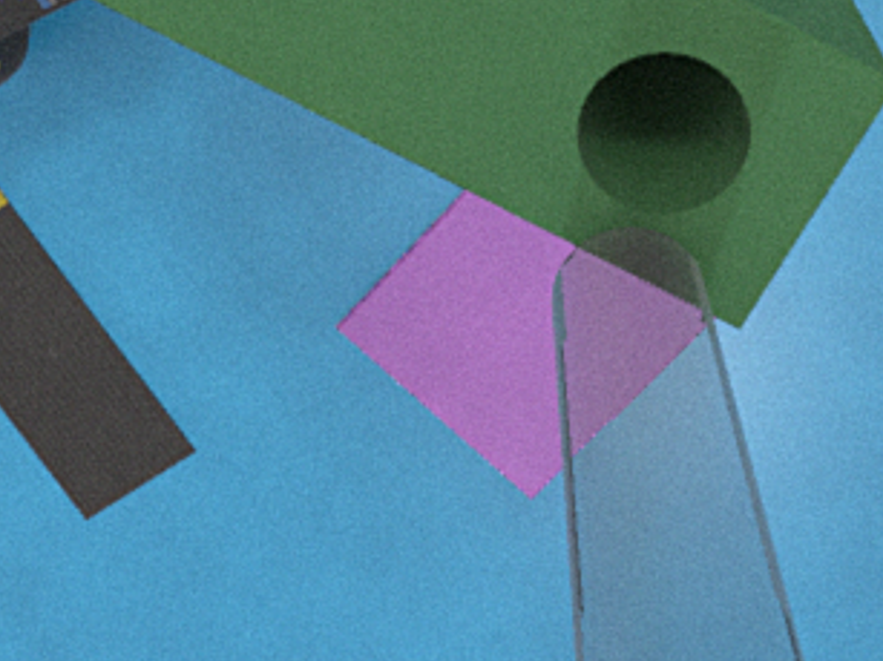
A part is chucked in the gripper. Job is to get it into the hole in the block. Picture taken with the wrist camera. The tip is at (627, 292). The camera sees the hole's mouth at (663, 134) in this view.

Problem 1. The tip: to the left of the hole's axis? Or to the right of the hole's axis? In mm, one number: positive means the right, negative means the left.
-4.3
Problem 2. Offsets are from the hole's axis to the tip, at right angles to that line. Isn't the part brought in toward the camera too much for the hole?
No
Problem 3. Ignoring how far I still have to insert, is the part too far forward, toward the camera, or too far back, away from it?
It's too far back.
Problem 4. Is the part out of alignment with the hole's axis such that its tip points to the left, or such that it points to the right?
Left
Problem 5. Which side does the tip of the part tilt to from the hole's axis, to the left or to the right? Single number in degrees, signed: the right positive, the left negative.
-4
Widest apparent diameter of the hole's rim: 174 px
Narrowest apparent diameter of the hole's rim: 161 px
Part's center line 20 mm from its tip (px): (651, 435)
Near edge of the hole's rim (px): (657, 52)
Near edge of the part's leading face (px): (622, 229)
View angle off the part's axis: 31 degrees
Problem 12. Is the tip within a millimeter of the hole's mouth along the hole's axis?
Yes
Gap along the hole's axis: 0.5 mm
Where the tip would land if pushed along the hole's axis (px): (627, 289)
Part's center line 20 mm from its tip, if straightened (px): (634, 434)
